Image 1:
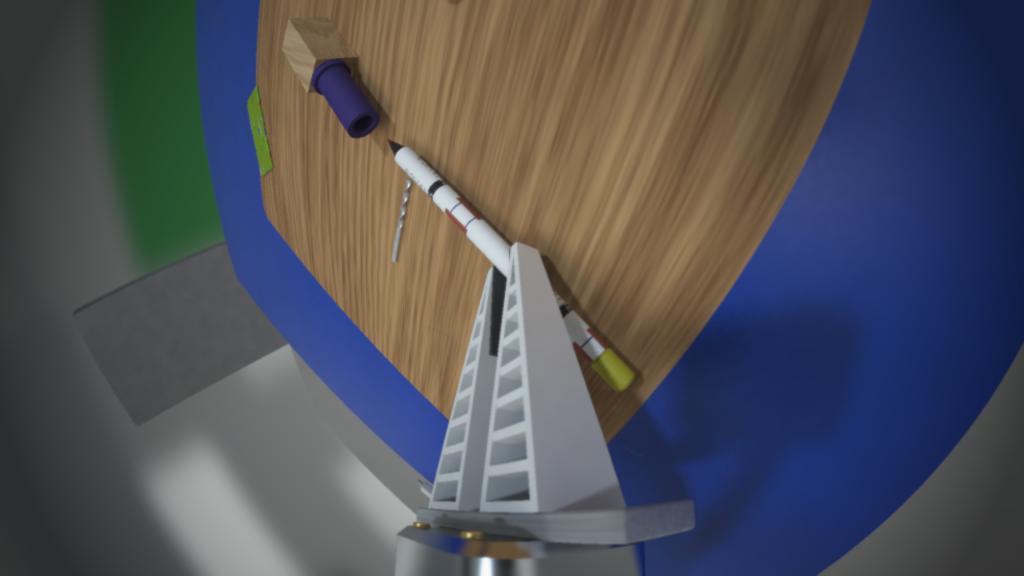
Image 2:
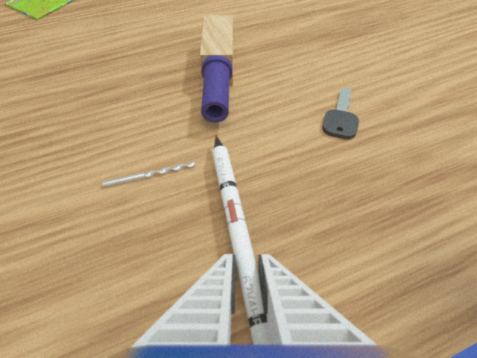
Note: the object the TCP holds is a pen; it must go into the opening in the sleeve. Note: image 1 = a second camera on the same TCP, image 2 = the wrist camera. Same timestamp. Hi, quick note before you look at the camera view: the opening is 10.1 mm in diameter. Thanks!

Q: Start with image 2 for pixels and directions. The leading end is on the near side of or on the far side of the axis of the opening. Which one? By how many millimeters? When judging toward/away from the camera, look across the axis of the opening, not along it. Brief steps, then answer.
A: Image 2: leading end at [216, 135], opening at [214, 112]
Image 1: leading end at [388, 139], opening at [364, 125]
Let g be the gap along the axis, d the offset away from image 2's camera, and s the offset to the right in image 2
s ≈ 1.3 mm
In image 2 it looks 13.0 mm out along the axis: 0.68 g + 0.73 d = 13.0
In image 1 it looks 5.1 mm across the axis (right is positive): 0.71 d + 0.7 s = 5.1
Solving: g = 12.8 mm, d = 5.9 mm
Answer: 5.9 mm to the far side

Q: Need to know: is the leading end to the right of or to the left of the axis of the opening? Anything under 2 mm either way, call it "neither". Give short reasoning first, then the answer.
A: Leading end at [216, 135], opening at [214, 112]
Gap along the axis ≈ 12.8 mm
Pushed straight in, it lands at [216, 119]
Its miss has a component of 2.2 px right
Scale that way ≈ 1.67 px/mm
Offset = 2.2 / 1.67 = 1.3 mm
Answer: neither

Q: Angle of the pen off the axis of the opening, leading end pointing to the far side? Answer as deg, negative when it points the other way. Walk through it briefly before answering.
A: Leading end at [216, 135]
50 mm back along its center line: [232, 204]
If it were straight, that would be at [212, 208]
The difference has a component of 2.5 px to the near side
At about 1.05 px/mm, that's 2.5 / 1.05 = 2.4 mm
Its rear end leans asin(2.4 / 50) = 3° that way, so its leading end points to the far side
Answer: 3
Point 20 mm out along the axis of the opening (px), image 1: [384, 154]
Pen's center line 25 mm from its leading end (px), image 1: [418, 170]
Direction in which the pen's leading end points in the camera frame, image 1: [-0.67, -0.70, 0.26]
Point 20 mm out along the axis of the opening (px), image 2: [213, 137]
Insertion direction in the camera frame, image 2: [0.00, -0.81, 0.58]
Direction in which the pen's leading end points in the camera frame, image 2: [-0.20, -0.78, 0.59]
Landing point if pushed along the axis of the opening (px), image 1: [375, 122]

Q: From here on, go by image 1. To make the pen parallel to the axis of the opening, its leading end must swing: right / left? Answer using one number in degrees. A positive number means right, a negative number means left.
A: 6

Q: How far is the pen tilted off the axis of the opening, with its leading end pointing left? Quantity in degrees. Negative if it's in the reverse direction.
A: 6
